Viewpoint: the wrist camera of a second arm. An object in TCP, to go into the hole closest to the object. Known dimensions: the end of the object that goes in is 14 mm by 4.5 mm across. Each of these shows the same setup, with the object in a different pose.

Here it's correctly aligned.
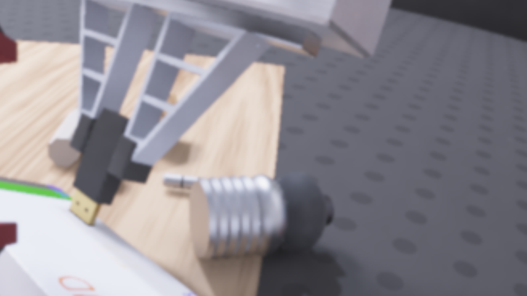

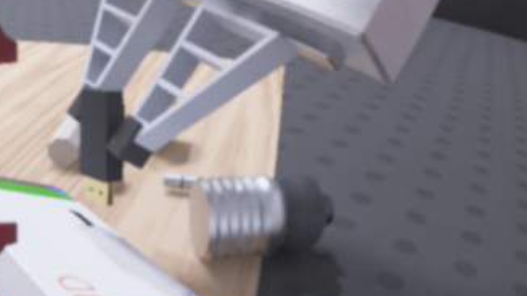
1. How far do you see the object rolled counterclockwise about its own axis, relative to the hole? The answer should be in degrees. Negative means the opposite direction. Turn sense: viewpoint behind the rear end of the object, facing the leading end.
-1
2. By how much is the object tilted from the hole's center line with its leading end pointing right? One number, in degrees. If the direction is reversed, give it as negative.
20
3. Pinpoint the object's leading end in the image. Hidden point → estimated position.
(100, 201)
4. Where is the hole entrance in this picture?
(82, 218)
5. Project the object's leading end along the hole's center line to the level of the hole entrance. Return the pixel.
(91, 224)
